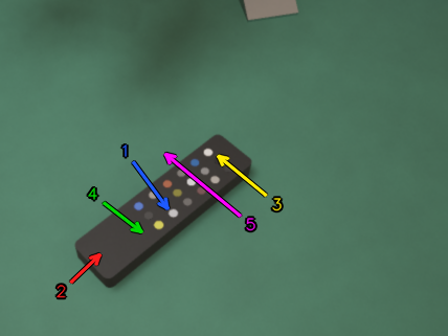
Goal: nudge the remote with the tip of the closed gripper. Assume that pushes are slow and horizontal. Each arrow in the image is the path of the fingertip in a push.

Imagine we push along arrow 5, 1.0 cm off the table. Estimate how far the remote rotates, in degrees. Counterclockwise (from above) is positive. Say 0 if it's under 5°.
42

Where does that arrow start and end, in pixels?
From (239, 215) to (165, 154)
